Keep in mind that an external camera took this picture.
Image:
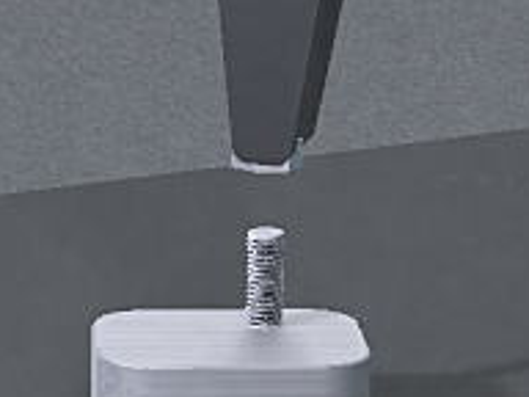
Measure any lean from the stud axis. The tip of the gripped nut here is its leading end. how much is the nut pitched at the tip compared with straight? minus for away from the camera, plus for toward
+8°
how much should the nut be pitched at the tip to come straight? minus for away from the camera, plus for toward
-8°
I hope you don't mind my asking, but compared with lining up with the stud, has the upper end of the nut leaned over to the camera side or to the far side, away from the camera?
Far side
